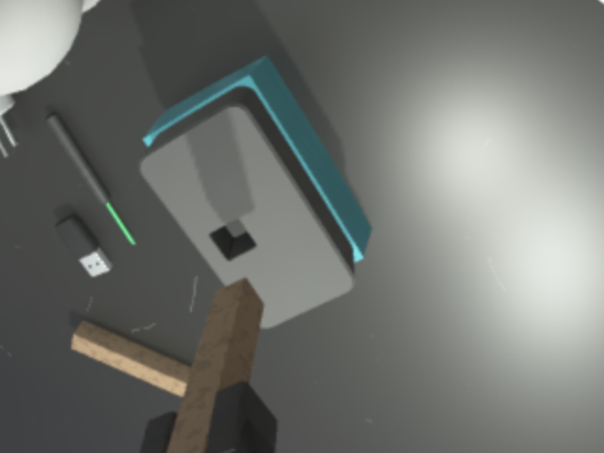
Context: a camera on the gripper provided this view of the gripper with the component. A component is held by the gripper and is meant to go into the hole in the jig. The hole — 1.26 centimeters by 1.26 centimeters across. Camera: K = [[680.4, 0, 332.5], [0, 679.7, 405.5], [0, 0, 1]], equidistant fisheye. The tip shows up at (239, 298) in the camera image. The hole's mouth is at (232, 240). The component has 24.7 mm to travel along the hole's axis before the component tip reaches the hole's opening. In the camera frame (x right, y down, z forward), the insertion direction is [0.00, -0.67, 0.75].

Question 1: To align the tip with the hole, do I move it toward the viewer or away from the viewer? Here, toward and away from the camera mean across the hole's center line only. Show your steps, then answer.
Tip at (239, 298), hole at (232, 240)
Gap along the axis ≈ 24.7 mm
Pushed straight in, it lands at (247, 261)
Its miss has a component of 17.3 px away from the viewer
Scale that way ≈ 2.45 px/mm
Offset = 17.3 / 2.45 = 7.1 mm
Answer: Toward
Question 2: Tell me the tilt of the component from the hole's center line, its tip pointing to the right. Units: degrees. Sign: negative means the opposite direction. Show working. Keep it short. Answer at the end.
Tip at (239, 298)
50 mm back along its center line: (216, 394)
If it were straight, that would be at (219, 399)
The difference has a component of 4.3 px to the left
At about 3.71 px/mm, that's 4.3 / 3.71 = 1.2 mm
Its rear end leans asin(1.2 / 50) = 1° that way, so its tip points to the right
Answer: 1
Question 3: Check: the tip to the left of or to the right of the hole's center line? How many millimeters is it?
7.0 mm right
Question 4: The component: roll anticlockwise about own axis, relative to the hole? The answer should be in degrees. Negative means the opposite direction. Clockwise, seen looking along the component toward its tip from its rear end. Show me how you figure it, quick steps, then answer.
Across its tip, its midline runs from (224, 306) to (255, 291)
Matched to the hole, that would run from (224, 306) to (255, 290)
So it's rolled about 1° clockwise
Answer: -1
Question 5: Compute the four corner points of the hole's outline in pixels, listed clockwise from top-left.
(208, 234), (238, 218), (257, 246), (227, 261)
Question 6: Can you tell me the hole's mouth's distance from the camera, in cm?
24.1 cm
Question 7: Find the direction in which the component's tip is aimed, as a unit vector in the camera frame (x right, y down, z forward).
[0.02, -0.64, 0.77]
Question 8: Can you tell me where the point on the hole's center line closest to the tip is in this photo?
(223, 276)
